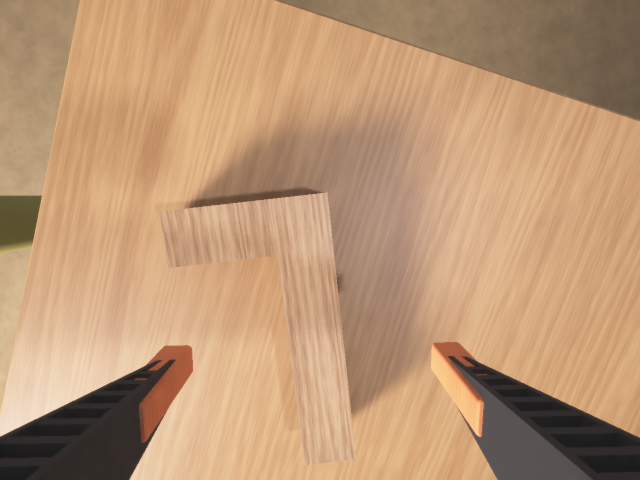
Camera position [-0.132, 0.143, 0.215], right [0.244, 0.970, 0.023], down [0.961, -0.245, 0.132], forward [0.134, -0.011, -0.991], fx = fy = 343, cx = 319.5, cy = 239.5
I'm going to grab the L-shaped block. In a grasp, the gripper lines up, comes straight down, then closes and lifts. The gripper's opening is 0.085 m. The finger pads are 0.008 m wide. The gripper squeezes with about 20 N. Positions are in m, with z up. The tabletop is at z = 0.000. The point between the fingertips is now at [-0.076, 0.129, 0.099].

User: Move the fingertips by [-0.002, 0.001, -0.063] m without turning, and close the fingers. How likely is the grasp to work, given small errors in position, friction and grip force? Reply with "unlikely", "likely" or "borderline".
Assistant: borderline
